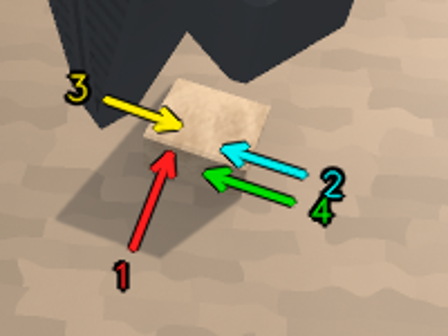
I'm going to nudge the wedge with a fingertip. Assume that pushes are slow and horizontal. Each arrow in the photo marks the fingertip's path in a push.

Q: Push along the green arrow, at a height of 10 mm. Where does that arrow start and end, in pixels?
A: From [291, 201] to [208, 173]

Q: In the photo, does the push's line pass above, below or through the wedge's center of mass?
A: Below it

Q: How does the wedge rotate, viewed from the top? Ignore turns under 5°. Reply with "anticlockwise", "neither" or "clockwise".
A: clockwise
